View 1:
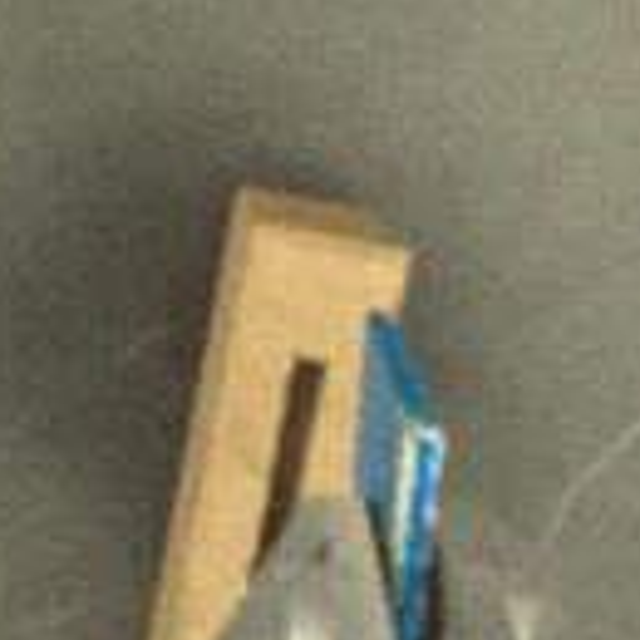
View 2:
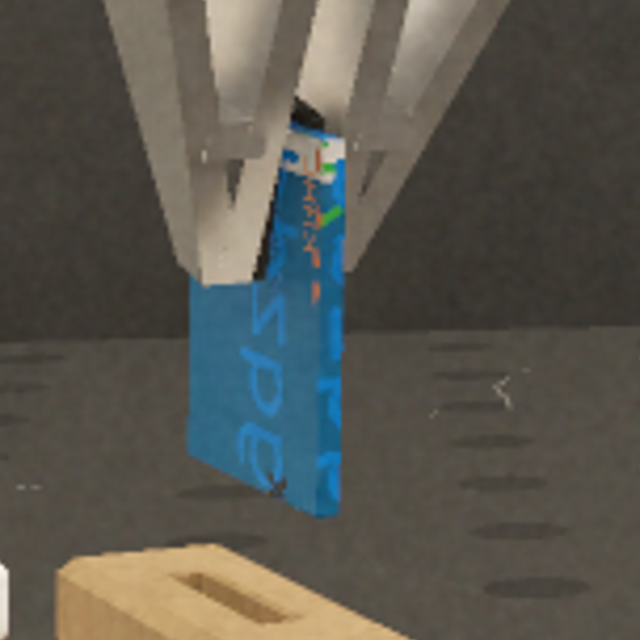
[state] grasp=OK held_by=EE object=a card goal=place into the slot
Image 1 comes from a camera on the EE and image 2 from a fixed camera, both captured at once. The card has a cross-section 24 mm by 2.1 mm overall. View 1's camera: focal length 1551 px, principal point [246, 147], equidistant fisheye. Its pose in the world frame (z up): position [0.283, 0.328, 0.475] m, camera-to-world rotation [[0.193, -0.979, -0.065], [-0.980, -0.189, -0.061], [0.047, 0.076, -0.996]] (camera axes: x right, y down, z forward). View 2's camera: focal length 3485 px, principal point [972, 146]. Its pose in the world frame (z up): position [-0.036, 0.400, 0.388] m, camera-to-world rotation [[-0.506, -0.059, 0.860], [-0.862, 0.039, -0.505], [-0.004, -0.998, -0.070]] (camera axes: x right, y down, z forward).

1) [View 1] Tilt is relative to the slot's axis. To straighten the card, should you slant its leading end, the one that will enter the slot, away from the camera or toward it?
away
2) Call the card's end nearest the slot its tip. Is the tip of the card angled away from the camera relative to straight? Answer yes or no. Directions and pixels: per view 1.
no
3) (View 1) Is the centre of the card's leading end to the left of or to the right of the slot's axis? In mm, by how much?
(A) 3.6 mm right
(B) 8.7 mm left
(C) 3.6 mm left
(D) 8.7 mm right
D
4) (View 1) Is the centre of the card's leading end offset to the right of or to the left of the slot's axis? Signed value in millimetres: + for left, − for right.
-8.7
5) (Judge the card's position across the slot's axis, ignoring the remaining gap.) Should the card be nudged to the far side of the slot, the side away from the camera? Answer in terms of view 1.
Yes
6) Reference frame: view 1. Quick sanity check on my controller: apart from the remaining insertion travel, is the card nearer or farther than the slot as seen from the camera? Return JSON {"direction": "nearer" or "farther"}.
{"direction": "nearer"}
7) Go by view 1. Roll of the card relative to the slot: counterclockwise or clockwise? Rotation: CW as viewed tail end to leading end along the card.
counterclockwise
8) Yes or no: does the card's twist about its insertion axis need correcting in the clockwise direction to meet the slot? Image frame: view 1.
Yes
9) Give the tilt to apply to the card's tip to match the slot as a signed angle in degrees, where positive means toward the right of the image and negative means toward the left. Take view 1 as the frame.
-3°
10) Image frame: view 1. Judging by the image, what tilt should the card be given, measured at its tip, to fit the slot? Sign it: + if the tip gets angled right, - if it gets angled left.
-3°
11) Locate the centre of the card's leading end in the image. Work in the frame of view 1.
[366, 435]
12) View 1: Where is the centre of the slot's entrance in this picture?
[285, 483]
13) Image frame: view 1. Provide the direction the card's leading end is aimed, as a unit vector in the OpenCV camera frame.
[-0.03, -0.17, 0.98]
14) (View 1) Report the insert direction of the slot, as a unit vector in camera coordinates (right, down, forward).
[-0.05, -0.08, 1.00]
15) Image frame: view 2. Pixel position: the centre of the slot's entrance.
[231, 594]
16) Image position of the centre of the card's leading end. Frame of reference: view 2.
[261, 485]
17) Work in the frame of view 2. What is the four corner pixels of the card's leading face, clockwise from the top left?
[187, 455], [209, 453], [339, 516], [316, 519]
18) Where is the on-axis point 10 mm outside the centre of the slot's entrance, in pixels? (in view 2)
[228, 476]
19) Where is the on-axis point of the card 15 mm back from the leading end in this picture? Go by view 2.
[263, 315]
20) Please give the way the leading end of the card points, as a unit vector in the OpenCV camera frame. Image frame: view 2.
[-0.05, 0.99, 0.16]
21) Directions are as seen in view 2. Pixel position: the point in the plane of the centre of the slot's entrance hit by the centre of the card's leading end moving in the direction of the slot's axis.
[262, 572]
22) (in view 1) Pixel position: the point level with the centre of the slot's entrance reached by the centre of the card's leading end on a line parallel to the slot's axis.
[356, 415]
